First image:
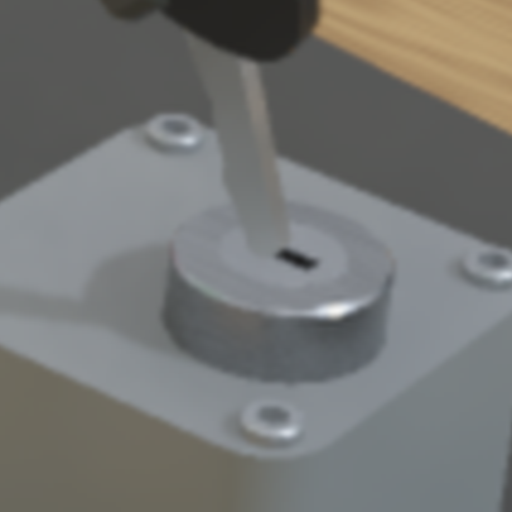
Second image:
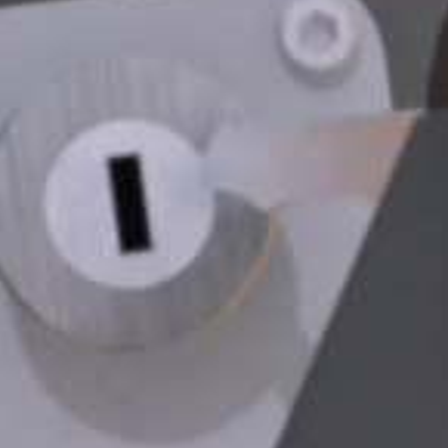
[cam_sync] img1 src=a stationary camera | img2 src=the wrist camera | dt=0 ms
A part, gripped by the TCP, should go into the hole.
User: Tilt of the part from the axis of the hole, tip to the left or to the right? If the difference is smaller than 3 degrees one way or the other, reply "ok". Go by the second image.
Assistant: Left
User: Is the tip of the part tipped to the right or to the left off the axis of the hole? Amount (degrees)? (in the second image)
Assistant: Left, 23 degrees
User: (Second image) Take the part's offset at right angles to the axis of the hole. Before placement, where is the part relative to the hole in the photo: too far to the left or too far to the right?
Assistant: It's too far to the right.
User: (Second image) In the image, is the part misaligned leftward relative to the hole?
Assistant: No
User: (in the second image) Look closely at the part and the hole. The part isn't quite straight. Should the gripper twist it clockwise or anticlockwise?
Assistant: anticlockwise
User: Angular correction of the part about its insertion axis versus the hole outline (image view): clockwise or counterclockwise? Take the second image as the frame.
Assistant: counterclockwise
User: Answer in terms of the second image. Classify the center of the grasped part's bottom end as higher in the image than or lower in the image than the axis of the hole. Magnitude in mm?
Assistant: Higher, 2.4 mm
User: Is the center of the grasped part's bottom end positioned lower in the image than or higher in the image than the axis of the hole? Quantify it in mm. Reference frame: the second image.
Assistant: Higher, 2.4 mm
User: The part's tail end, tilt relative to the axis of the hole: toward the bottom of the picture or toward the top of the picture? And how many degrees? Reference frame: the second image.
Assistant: Up, 2 degrees
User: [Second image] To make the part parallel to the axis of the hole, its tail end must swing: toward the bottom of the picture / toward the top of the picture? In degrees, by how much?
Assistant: Down, 2 degrees
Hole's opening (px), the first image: (283, 254)
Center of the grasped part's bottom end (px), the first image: (263, 249)
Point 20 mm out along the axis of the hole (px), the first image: (304, 82)
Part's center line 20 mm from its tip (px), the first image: (235, 116)
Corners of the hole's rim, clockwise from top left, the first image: (244, 245), (259, 235), (322, 262), (307, 272)
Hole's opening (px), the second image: (129, 203)
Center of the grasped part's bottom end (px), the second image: (213, 174)
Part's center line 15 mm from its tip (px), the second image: (312, 169)
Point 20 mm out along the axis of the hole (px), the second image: (141, 214)
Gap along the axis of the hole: 3.8 mm
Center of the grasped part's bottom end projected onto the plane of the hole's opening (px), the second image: (209, 173)
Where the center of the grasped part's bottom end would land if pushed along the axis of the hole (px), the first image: (259, 282)
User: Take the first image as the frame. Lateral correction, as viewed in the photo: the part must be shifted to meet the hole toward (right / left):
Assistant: Right
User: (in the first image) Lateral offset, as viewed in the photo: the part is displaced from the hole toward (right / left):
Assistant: Left
